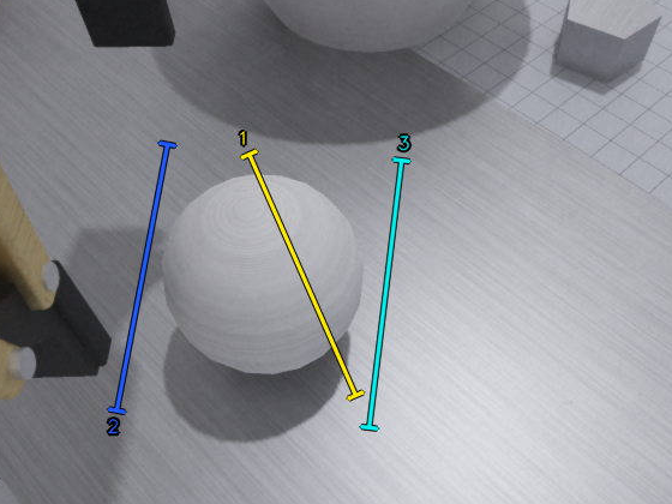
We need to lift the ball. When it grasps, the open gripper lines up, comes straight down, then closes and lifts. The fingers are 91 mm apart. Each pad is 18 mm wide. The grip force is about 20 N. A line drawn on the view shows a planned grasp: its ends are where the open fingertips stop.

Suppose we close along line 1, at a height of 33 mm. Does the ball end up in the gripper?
Yes.
